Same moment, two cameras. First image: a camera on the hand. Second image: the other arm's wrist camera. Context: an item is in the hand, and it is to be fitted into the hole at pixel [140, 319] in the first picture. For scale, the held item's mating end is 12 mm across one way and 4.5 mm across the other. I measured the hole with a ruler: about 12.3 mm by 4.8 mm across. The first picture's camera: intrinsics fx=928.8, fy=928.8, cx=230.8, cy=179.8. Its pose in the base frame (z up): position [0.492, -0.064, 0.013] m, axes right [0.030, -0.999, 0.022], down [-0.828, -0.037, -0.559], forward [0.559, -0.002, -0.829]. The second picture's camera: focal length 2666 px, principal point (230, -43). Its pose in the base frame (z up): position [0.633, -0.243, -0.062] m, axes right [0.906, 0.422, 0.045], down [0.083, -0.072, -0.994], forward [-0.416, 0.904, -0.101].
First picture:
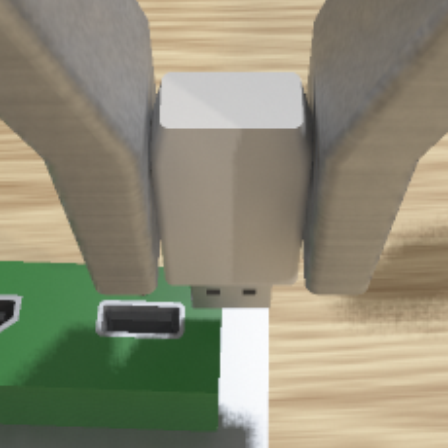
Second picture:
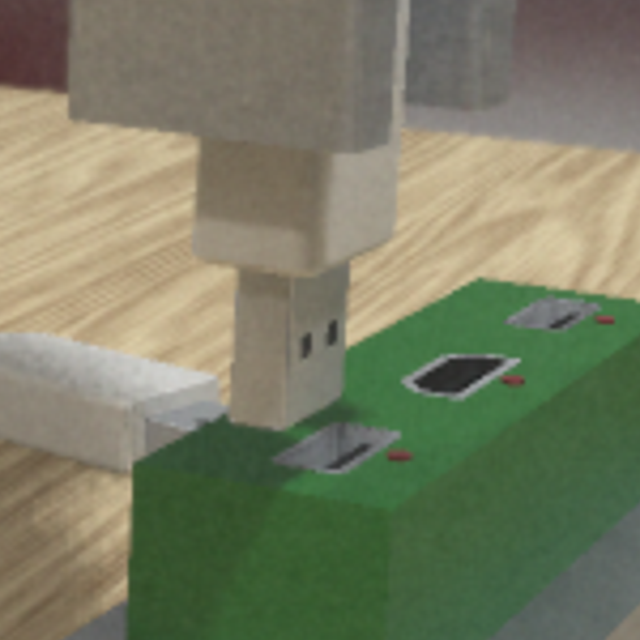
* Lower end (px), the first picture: (231, 296)
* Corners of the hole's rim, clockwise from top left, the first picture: (103, 304), (180, 307), (178, 334), (100, 331)
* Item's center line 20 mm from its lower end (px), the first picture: (231, 228)
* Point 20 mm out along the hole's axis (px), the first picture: (132, 257)
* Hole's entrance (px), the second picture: (338, 447)
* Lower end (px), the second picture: (286, 410)
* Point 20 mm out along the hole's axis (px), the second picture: (350, 199)
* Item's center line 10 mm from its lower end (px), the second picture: (294, 278)
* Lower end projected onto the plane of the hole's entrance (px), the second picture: (282, 496)
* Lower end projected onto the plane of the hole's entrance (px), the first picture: (230, 314)
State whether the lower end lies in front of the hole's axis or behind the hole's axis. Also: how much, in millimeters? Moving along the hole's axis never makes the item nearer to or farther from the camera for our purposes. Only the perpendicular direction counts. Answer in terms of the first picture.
0 mm
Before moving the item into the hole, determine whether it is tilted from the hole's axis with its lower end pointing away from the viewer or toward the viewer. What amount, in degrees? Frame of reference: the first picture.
0°
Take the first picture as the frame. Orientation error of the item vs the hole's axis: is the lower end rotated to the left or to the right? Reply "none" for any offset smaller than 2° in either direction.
none
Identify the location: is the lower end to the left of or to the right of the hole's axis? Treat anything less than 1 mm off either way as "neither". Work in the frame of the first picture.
Right
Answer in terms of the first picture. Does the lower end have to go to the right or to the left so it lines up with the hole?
Left
